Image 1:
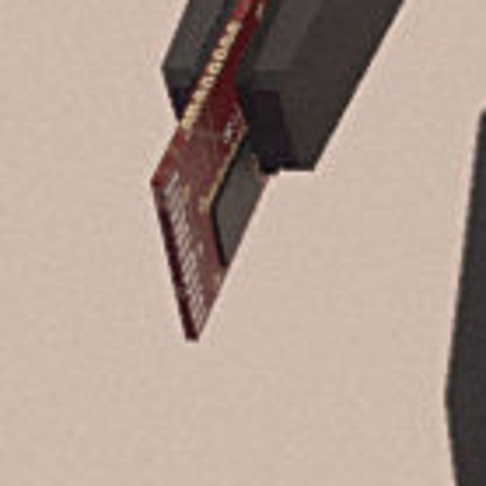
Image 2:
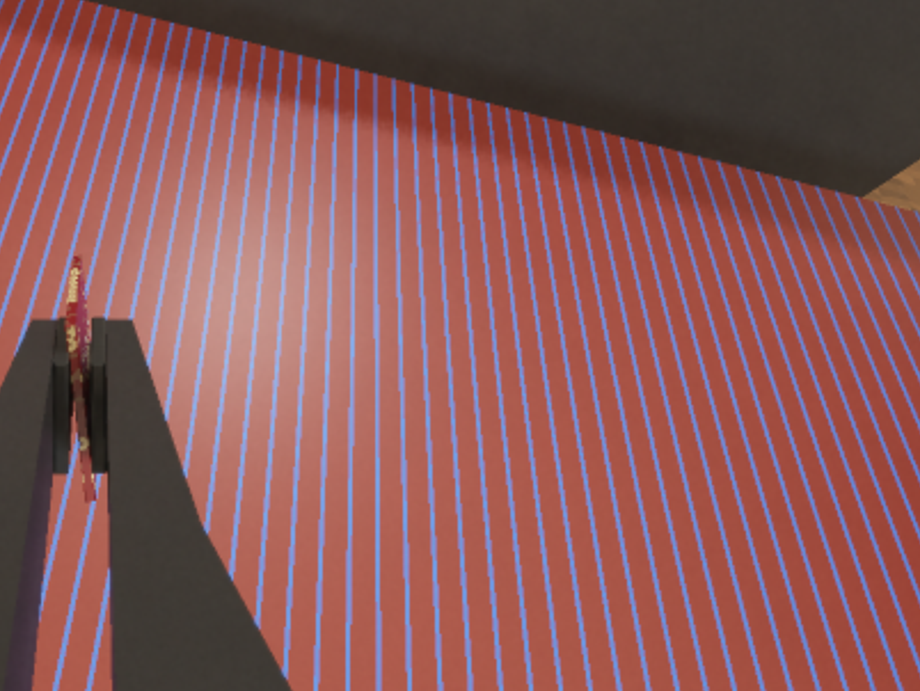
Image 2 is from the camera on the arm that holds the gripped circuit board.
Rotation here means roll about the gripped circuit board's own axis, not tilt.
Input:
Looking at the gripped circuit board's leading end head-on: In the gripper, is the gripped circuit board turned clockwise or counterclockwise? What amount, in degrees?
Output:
Clockwise, 6°
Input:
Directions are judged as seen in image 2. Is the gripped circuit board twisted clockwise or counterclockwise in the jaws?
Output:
Counterclockwise
